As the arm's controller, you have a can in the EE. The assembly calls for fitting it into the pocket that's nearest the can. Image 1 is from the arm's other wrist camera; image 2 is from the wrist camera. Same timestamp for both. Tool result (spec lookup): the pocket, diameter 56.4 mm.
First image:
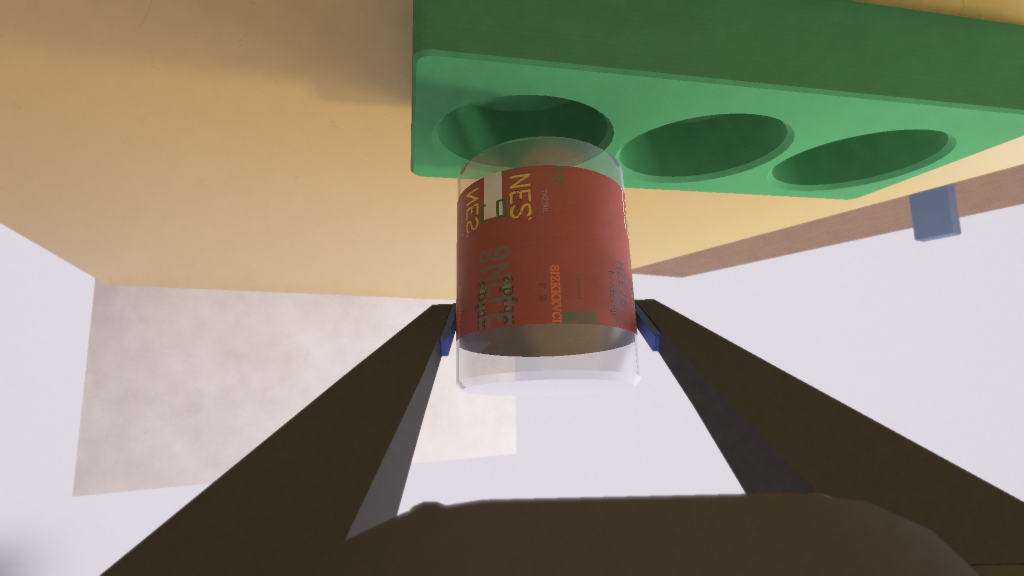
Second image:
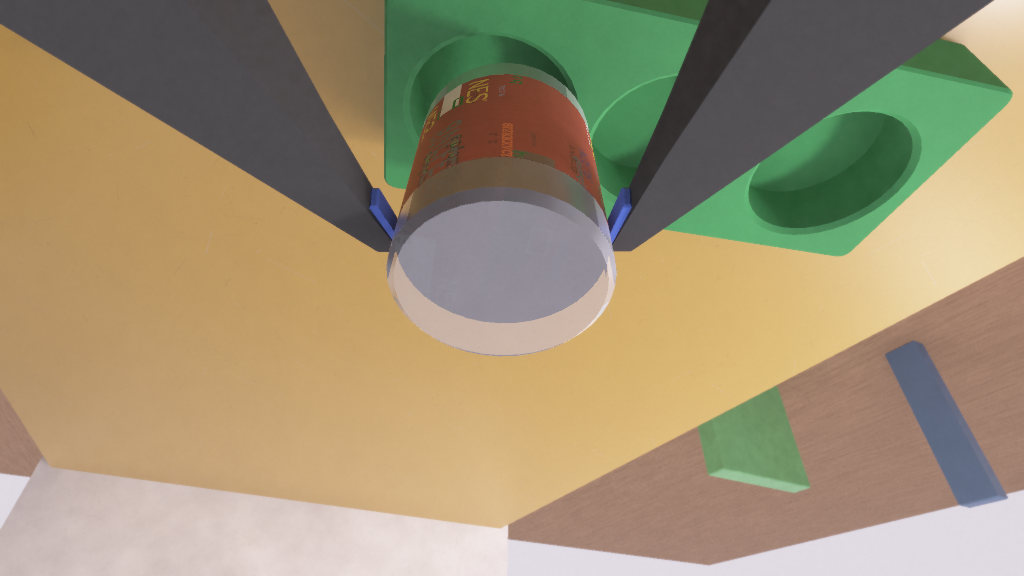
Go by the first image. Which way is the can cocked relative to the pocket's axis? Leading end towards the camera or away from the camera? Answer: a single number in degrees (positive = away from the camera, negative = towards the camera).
+7.8
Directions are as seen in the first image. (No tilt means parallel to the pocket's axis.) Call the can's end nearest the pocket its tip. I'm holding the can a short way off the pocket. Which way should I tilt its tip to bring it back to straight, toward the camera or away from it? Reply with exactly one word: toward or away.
toward
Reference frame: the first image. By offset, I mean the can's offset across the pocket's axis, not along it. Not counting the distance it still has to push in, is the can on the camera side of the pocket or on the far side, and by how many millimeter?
On the far side, 1 mm.
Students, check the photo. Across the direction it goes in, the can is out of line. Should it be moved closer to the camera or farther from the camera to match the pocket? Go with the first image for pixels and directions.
Closer
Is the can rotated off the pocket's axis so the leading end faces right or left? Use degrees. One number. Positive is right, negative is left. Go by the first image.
-0.7
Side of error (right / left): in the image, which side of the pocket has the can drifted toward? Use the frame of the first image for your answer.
Right
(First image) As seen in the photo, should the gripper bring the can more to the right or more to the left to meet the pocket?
It should bring it more to the left.
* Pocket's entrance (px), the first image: (522, 141)
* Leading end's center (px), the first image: (539, 178)
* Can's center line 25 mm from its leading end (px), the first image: (542, 249)
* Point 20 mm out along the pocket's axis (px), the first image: (523, 198)
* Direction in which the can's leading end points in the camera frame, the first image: [-0.02, -0.96, 0.28]
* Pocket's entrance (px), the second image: (491, 119)
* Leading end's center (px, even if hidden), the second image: (506, 143)
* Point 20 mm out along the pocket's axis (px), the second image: (488, 155)
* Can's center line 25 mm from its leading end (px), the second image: (504, 185)
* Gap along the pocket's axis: 13 mm
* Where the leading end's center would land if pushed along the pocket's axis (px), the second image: (506, 120)
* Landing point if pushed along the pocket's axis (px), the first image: (538, 141)
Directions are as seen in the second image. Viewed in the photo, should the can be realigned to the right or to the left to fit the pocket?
Left
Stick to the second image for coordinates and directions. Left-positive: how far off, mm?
-5 mm
